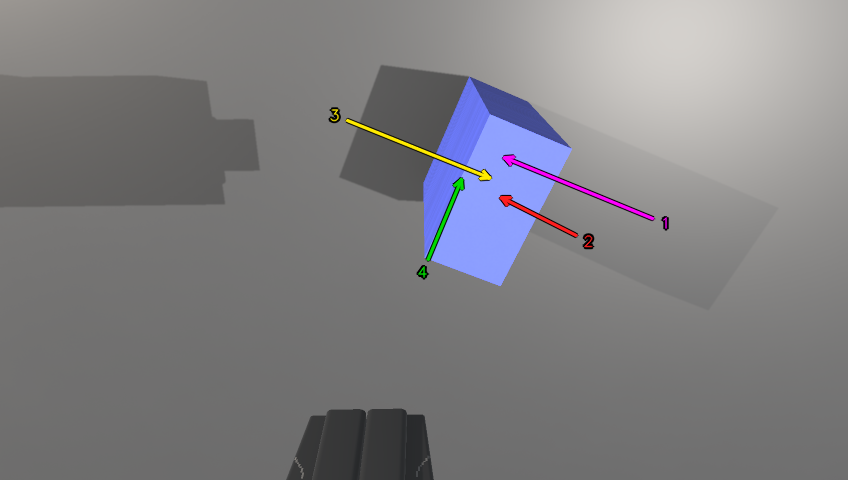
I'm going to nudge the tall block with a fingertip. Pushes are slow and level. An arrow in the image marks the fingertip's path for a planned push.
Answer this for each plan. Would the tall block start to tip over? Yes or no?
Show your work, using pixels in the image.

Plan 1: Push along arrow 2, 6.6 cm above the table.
Center of mass: (483, 169)
Path: (576, 235) to (501, 197)
The push is 6.6 cm up, and the edge of the base is 1.3 cm past the center of mass.
Tipping takes table friction over about 0.2, and most tables have more.
Answer: Yes
